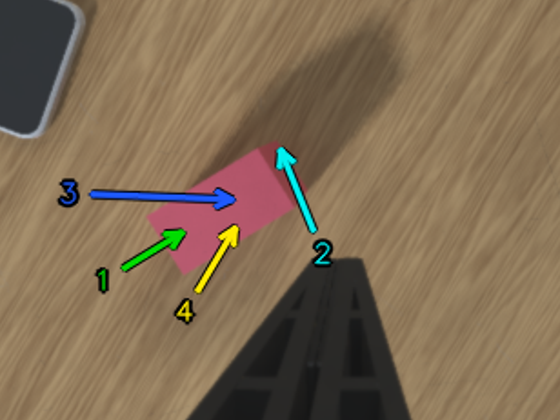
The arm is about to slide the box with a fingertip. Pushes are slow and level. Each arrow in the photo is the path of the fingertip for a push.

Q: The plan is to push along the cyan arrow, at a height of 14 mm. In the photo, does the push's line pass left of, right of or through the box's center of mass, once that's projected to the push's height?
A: Right of it

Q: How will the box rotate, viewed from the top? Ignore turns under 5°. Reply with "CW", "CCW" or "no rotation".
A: CCW
